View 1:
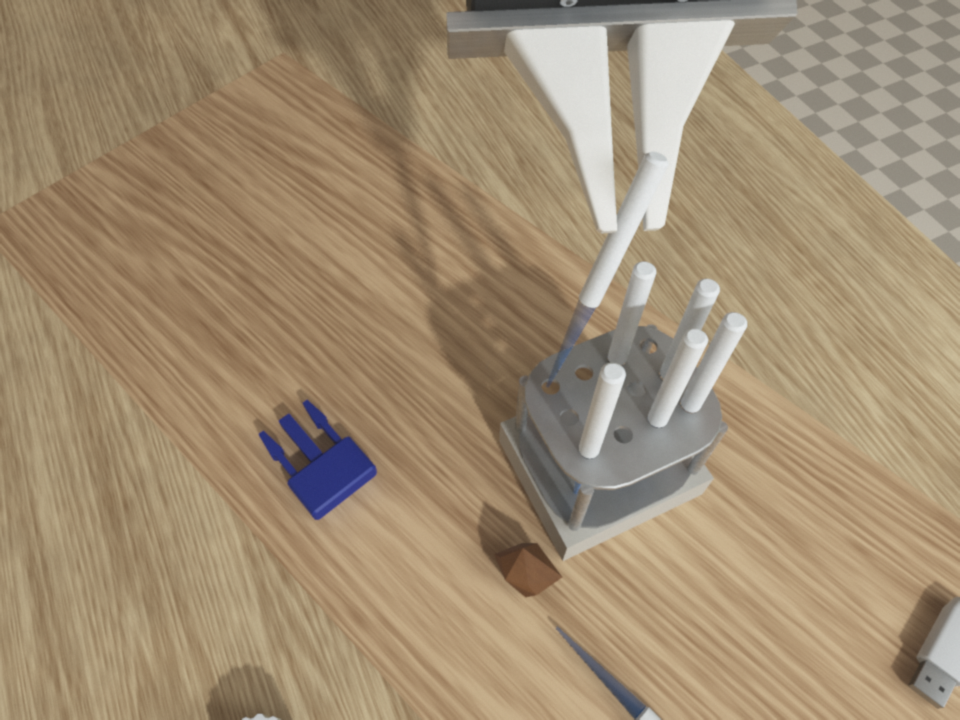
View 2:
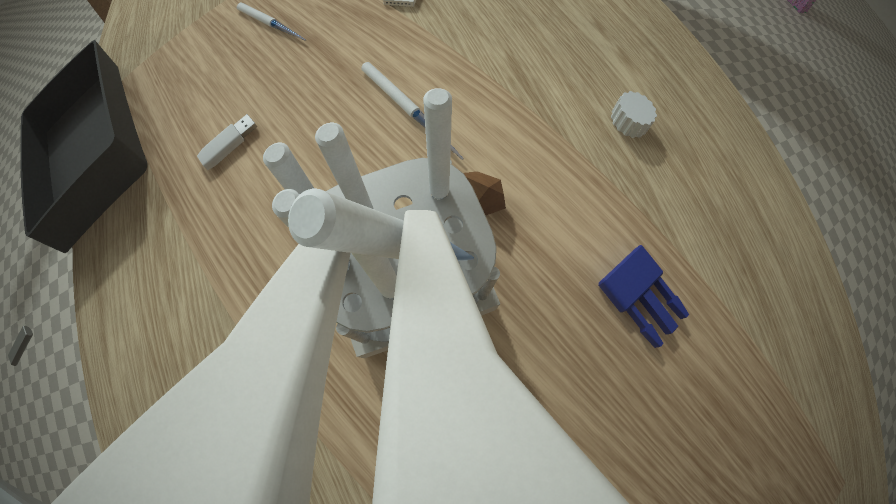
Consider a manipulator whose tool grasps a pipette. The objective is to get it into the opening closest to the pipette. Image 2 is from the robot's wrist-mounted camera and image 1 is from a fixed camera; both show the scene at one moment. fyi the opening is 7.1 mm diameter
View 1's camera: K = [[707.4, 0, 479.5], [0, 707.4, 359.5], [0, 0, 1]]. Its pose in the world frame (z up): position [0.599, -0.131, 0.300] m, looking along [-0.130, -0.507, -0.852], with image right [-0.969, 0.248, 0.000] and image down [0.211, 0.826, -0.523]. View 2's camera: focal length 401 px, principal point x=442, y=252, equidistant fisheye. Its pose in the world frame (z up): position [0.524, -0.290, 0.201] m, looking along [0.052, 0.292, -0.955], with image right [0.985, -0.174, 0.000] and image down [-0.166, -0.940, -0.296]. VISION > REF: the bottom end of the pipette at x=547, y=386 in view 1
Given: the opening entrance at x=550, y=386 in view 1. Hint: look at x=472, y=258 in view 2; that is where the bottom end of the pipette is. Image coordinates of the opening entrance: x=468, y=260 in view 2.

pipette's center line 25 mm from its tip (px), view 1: x=570, y=339
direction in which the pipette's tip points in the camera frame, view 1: [-0.26, 0.70, 0.67]
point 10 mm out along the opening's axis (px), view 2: x=470, y=251
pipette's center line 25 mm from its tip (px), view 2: x=455, y=253
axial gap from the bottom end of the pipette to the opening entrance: 1.1 mm
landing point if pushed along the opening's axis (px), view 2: x=472, y=258
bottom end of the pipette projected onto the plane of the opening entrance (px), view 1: x=547, y=387
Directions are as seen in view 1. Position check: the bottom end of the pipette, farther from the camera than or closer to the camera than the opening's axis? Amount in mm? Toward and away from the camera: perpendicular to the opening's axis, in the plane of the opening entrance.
0.9 mm closer
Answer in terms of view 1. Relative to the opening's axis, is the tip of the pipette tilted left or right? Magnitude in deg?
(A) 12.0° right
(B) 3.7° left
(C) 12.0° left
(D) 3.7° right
C
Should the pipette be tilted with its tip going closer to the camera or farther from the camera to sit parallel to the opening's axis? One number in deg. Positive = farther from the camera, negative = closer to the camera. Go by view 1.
17.1
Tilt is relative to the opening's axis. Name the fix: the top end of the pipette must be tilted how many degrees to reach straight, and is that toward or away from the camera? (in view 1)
17.1 degrees toward the camera
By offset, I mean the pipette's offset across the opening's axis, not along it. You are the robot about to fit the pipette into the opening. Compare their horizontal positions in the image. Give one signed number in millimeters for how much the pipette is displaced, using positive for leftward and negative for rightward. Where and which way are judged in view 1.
+1.3 mm
